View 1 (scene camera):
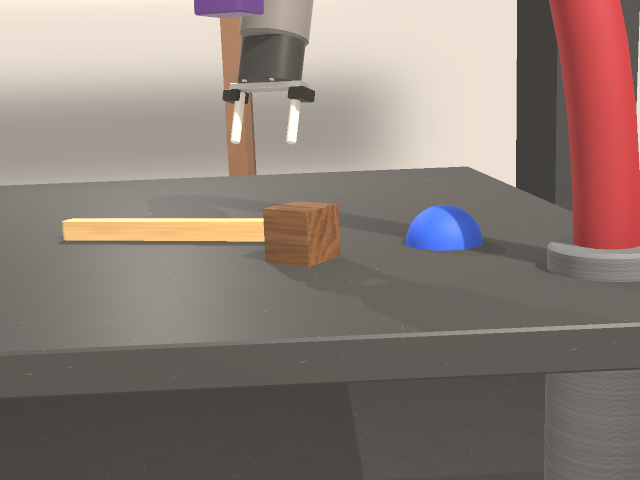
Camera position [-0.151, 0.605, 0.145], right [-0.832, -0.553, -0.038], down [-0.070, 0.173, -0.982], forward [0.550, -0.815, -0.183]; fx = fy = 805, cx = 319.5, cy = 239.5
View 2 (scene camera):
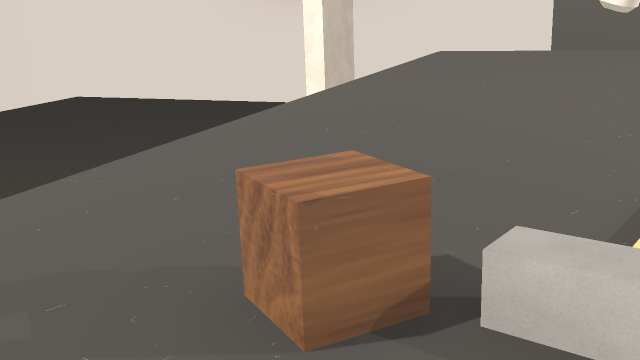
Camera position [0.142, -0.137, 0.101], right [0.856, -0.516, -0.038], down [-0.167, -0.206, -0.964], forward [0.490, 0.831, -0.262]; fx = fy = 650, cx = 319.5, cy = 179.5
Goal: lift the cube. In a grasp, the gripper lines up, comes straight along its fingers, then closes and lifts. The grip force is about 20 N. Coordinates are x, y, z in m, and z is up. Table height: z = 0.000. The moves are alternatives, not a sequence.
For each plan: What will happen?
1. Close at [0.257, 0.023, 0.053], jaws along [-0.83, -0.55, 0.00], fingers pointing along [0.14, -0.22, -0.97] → The fingers miss it, and close on air.
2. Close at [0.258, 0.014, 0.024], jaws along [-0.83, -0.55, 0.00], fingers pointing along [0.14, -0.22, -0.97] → It slips out as the fingers close.
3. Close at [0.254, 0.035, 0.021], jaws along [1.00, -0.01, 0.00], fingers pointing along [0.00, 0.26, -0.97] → It's held firmly, and lifts cleanly.
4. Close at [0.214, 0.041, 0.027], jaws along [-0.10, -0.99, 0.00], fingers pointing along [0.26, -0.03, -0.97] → The fingers miss it, and close on air.
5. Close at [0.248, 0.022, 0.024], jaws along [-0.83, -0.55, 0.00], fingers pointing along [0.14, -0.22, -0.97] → A finger hits the cube on the way in.
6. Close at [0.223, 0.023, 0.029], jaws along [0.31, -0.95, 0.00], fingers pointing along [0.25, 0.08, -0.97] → It slips out as the fingers close.
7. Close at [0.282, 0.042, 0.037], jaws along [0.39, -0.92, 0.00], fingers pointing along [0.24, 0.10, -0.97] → It slips out as the fingers close.
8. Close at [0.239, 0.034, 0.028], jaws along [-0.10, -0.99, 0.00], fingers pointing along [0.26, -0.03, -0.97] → It's held firmly, and lifts cleanly.
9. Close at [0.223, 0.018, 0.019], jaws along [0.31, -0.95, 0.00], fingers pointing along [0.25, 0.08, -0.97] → It slips out as the fingers close.
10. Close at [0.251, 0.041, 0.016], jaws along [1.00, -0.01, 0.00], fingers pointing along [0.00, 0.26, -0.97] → It's held firmly, and lifts cleanly.
